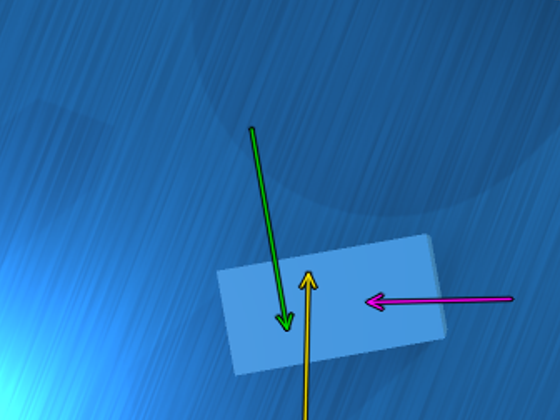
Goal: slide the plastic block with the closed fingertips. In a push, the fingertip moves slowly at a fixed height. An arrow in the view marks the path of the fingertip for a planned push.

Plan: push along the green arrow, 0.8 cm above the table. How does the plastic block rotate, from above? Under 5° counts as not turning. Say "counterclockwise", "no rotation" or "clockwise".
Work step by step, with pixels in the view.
The push goes from (251, 128) to (286, 328).
In the view, it goes mostly down.
The center of mass is at (338, 302).
The push's line passes left of the center of mass.
Pushing down, left of the center of mass, turns it counterclockwise.
Answer: counterclockwise
